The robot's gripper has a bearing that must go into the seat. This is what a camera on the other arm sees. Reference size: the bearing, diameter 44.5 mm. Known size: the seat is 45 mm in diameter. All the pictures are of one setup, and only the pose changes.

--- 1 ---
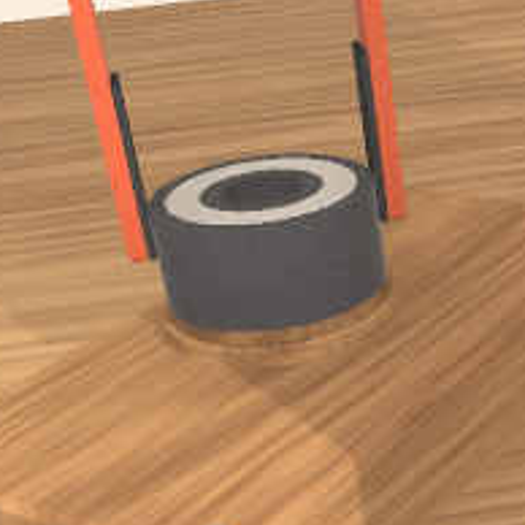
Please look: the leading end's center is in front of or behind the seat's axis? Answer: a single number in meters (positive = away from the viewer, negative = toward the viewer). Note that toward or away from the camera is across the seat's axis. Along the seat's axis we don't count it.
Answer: 0.000

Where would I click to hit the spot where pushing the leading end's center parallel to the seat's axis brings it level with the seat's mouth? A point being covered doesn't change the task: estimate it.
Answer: [280, 296]

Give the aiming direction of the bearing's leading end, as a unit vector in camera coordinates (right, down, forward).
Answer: [0.07, 0.86, 0.51]

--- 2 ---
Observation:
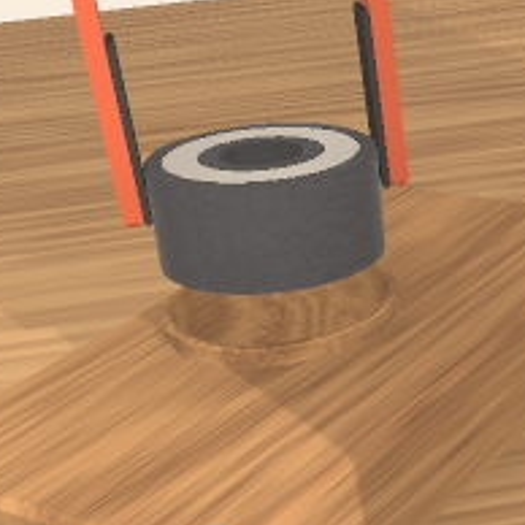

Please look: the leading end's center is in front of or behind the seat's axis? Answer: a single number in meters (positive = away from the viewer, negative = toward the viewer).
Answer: -0.002

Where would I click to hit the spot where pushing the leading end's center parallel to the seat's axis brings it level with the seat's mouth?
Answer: [282, 301]

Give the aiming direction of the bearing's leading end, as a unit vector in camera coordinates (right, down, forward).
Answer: [0.04, 0.88, 0.48]

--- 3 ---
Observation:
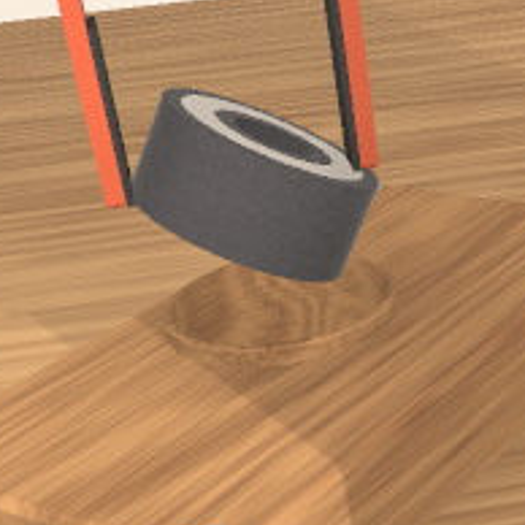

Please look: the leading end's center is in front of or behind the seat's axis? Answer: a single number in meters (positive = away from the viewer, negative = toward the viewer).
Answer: 0.003

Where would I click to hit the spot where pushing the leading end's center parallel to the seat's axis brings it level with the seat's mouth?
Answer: [250, 295]

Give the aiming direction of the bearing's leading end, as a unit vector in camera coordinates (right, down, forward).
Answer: [-0.42, 0.85, 0.33]

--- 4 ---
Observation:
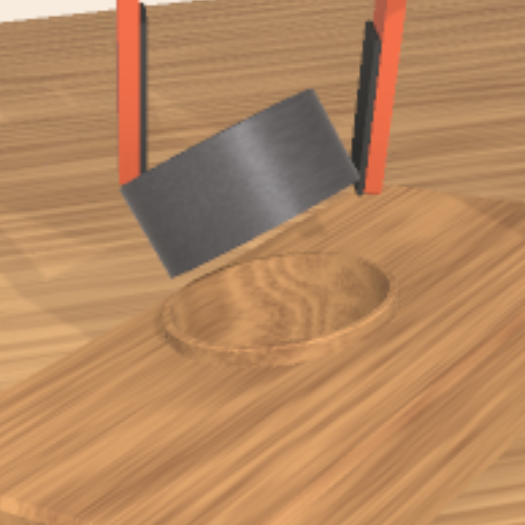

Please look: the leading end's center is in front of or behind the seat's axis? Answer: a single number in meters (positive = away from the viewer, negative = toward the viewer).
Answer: 0.012

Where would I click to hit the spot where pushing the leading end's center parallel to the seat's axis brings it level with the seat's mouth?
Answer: [274, 276]

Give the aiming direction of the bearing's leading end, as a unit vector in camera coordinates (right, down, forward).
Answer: [0.45, 0.85, 0.27]

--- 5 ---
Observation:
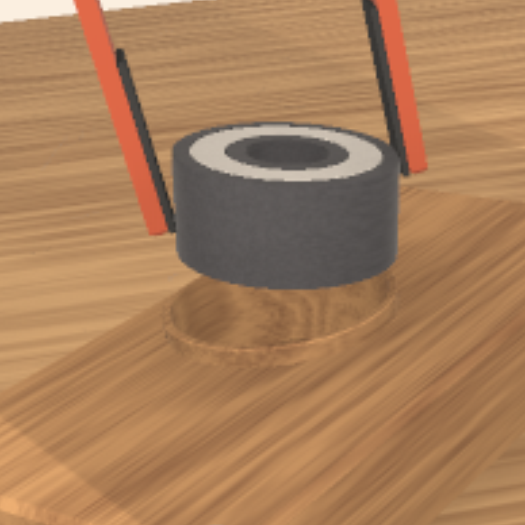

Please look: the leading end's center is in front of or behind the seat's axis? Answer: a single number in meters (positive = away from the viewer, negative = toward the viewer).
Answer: 0.004

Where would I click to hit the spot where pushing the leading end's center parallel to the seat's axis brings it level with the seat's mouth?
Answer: [294, 287]

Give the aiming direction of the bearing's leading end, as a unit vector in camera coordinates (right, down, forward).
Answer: [-0.08, 0.88, 0.47]

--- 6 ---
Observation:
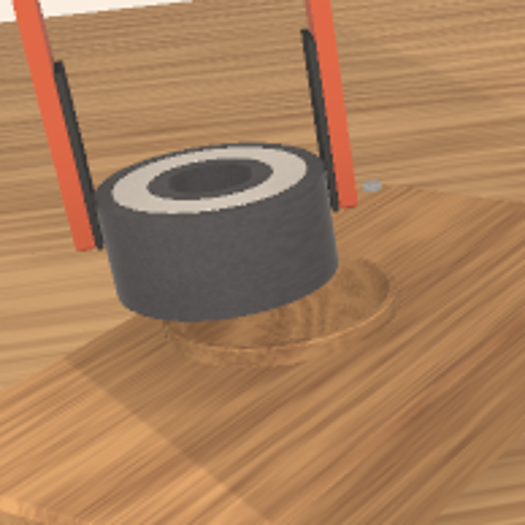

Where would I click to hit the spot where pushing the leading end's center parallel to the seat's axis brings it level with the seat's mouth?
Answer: [234, 301]

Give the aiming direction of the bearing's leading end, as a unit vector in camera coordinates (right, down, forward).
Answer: [0.07, 0.86, 0.51]

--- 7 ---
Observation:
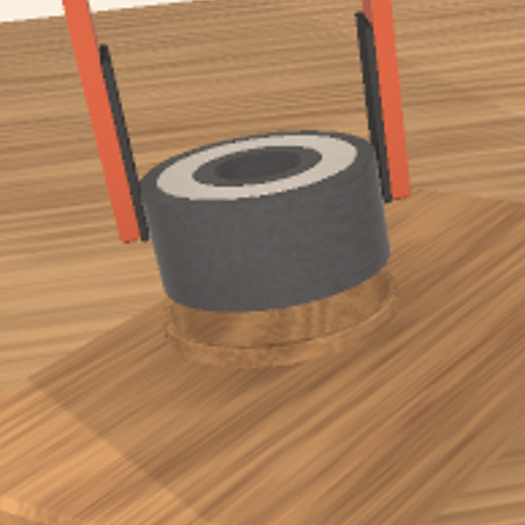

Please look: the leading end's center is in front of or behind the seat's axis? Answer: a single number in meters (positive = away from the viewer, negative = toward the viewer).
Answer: -0.009

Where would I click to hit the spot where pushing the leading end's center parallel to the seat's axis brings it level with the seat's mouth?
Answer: [286, 313]

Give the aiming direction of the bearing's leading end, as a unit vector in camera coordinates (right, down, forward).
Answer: [0.10, 0.87, 0.49]

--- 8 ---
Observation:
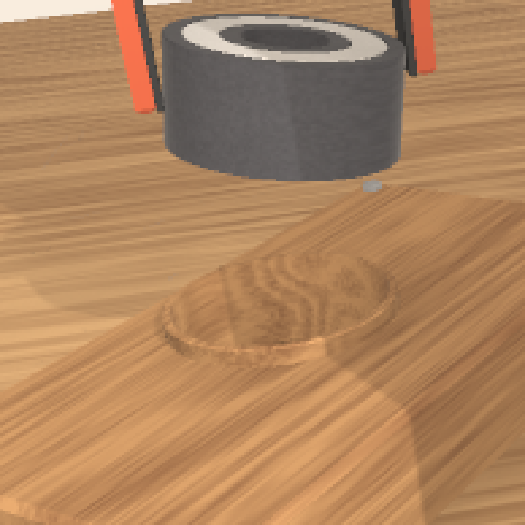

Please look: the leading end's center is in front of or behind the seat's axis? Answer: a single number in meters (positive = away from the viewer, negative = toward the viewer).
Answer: -0.003

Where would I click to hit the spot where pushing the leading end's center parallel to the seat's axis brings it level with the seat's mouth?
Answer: [308, 297]

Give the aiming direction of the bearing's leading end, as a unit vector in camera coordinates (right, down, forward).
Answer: [-0.10, 0.88, 0.47]
